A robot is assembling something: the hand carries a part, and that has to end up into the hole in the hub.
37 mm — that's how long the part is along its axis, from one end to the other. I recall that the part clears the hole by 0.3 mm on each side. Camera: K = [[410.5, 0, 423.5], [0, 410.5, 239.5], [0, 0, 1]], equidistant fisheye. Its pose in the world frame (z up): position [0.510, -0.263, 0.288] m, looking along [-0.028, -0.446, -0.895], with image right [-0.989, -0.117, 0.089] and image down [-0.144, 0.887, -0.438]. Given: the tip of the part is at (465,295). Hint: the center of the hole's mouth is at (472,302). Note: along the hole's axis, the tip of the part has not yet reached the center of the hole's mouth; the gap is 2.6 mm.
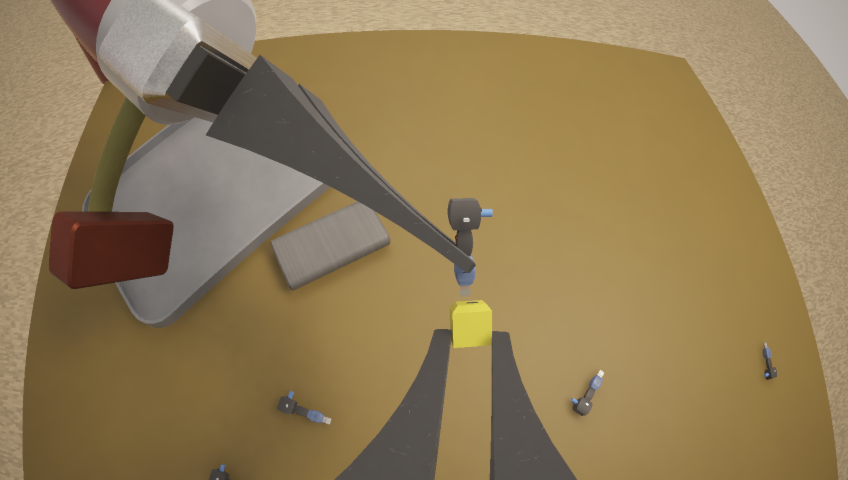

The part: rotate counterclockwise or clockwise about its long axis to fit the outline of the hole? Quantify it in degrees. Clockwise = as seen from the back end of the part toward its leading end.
Can't tell exactly from this view: probably between 35 deg clockwise and 10 deg counterclockwise. A closer look or another angle would help.
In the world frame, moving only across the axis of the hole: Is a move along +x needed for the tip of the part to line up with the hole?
No
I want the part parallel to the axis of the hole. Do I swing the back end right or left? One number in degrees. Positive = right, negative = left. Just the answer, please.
-1
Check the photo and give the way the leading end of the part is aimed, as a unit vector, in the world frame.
[-0.18, 0.77, -0.62]
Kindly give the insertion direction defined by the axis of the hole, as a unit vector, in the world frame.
[-0.19, 0.83, -0.52]
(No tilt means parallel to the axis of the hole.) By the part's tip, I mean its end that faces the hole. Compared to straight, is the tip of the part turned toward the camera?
No
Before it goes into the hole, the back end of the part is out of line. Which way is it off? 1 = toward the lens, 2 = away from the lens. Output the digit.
1
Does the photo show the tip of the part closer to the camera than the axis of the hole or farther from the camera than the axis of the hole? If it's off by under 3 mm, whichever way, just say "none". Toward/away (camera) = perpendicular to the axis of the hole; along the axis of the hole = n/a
none
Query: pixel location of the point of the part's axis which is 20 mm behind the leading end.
(464,245)
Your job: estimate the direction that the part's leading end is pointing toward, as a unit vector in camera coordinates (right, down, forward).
[0.04, 0.98, 0.22]
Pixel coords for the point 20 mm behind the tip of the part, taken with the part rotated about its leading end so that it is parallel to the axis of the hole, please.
(463,244)
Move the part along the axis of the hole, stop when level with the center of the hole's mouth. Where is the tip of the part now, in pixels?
(465,302)
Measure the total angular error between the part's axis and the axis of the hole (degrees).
7
